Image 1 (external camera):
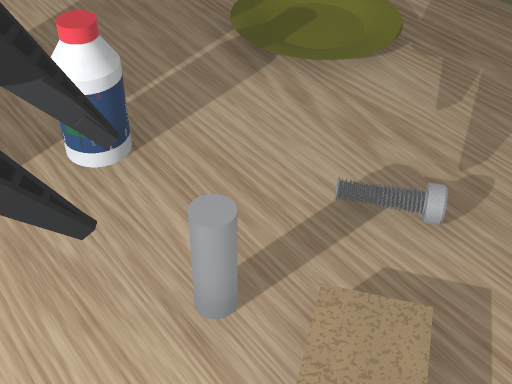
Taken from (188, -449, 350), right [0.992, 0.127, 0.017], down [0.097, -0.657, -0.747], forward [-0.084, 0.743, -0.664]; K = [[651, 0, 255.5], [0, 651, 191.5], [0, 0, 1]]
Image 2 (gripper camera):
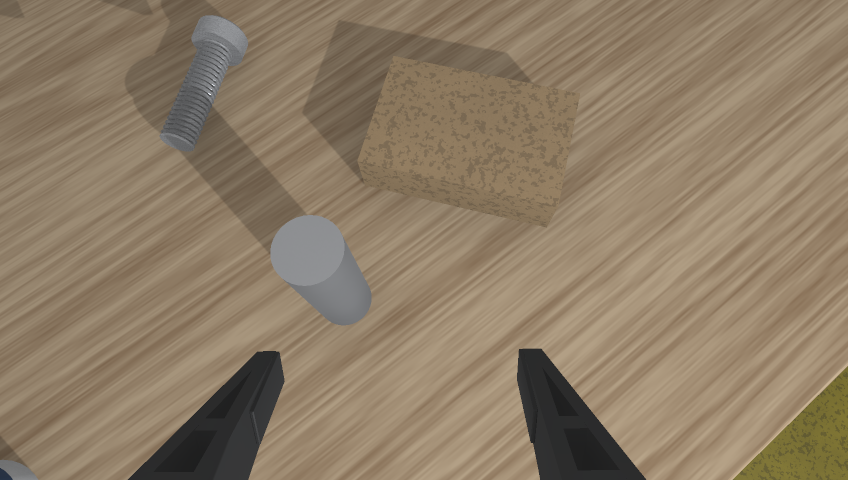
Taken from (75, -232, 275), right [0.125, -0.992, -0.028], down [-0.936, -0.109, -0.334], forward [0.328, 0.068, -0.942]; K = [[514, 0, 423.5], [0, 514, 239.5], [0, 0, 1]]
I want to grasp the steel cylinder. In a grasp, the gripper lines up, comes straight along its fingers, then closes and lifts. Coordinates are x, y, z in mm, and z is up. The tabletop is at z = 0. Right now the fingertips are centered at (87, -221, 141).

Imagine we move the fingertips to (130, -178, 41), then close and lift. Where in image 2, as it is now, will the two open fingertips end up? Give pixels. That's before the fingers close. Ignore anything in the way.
(276, 283) and (403, 281)

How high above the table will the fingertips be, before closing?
41 mm

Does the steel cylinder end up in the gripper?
Yes.
